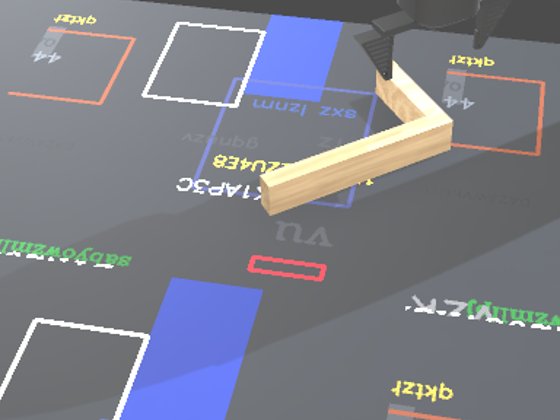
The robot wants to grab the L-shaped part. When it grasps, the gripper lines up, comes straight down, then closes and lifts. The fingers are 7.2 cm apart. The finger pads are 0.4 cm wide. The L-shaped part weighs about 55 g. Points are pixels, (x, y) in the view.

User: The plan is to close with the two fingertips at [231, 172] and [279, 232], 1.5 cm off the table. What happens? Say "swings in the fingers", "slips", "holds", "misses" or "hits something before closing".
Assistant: misses
